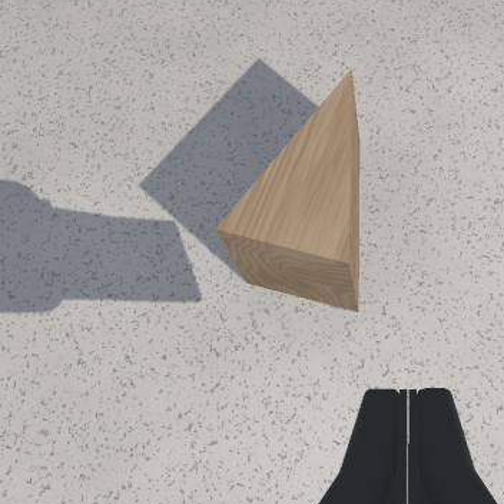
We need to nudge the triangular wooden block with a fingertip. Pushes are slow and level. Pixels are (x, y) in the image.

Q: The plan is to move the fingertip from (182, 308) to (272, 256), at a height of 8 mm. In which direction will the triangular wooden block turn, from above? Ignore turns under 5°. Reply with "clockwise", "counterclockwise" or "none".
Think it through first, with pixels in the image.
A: In the image, it goes mostly right.
The center of mass is at (315, 213). Projected to the push's height, it's at (320, 230).
The push's line passes through the center of mass.
Pushing right, through the center of mass, slides it with almost no turn.
Answer: none
